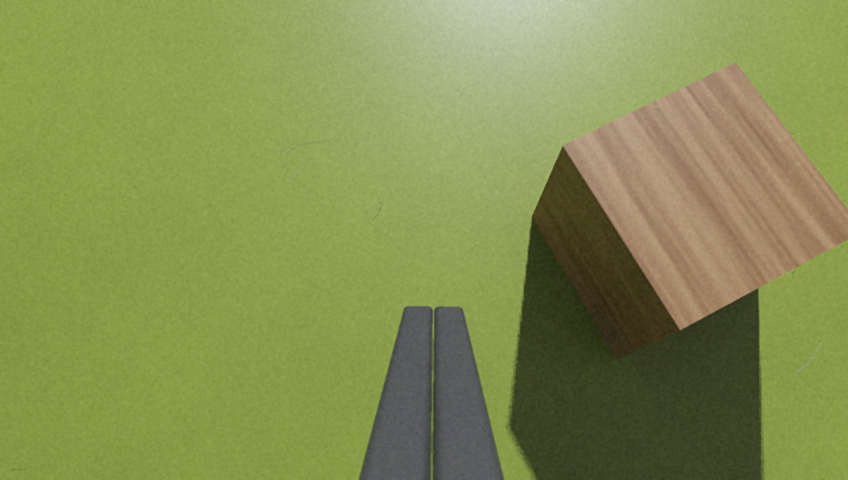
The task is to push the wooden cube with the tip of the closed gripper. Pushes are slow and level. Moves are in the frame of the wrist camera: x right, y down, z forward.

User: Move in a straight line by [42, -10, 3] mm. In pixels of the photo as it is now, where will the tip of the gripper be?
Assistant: [670, 283]

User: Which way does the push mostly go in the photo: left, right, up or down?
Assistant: right

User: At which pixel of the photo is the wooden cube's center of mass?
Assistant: [671, 222]

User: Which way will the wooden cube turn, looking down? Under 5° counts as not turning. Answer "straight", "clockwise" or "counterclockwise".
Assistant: counterclockwise
